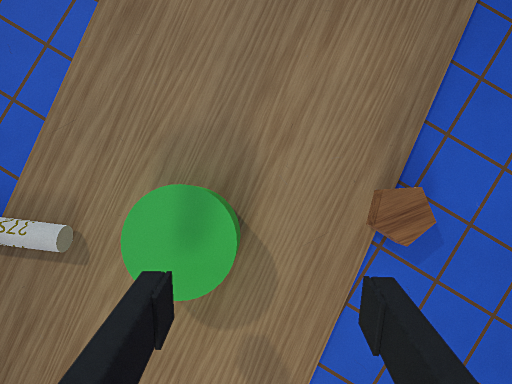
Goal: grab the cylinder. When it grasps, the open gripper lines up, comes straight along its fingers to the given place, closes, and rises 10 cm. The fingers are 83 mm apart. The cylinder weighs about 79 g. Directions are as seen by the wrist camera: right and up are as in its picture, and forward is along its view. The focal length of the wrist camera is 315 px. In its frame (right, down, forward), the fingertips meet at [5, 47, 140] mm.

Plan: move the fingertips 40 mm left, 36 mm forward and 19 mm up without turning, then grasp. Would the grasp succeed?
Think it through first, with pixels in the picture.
Open fingertips: [119, 240] and [268, 243]
Their height above the table: 19 mm
Way in: clear.
The fingers overlap it by 15 mm from their tips.
Width at the pads: 60 mm
Once gripped, the pads press on it head-on.
Weight: about 79 g
Center of mass: [185, 238]
The pads can hold that.
Answer: Yes.
